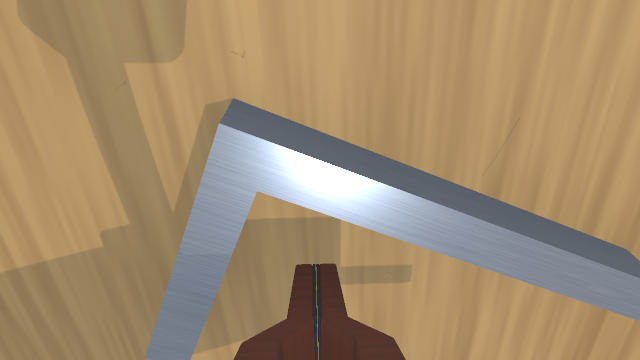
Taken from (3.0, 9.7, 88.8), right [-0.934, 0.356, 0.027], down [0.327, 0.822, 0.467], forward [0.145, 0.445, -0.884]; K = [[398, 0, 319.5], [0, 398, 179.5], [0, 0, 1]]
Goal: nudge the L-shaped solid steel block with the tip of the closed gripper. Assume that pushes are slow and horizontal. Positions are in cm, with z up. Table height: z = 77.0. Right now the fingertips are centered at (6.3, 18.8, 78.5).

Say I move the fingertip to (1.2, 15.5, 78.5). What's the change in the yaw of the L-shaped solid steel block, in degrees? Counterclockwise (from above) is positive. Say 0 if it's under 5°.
0
